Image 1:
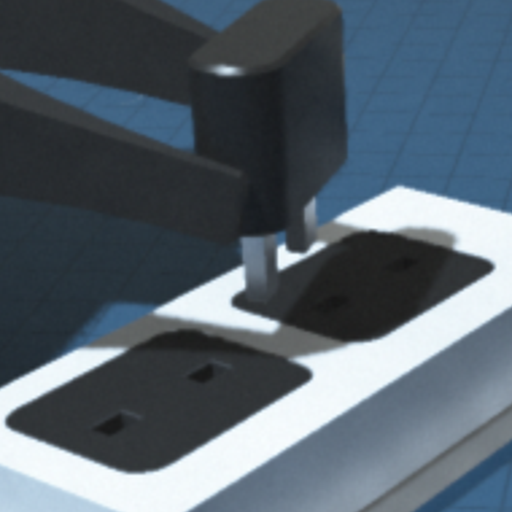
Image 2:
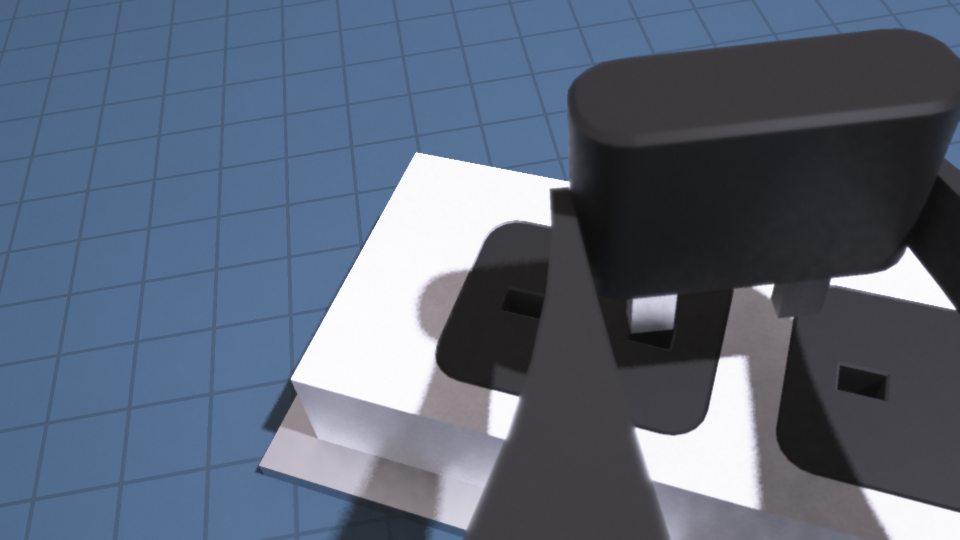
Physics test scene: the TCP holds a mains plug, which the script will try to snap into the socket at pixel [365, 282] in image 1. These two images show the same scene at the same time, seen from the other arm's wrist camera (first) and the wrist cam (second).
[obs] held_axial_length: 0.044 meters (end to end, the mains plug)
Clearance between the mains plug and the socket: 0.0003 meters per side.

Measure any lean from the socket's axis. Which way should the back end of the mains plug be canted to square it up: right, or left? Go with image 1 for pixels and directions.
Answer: It should be canted left.

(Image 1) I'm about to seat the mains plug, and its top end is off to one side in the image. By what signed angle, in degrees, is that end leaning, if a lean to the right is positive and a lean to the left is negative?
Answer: 2°

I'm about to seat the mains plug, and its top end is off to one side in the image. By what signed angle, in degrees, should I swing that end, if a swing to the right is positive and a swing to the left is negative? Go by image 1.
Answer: -2°

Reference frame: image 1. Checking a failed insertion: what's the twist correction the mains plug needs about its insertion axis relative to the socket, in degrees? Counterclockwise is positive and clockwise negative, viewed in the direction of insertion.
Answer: -23°

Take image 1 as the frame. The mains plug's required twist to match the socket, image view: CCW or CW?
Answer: CW

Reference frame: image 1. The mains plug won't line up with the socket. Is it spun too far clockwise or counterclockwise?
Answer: It's spun 23° too far counterclockwise.

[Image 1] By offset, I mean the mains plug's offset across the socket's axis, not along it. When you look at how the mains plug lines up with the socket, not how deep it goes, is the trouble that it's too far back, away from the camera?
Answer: No

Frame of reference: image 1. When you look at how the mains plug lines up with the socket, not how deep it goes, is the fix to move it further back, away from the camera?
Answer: Yes

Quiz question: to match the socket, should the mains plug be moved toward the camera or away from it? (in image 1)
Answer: Away from it

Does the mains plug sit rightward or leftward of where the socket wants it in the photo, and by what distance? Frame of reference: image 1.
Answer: Leftward, 15.1 mm
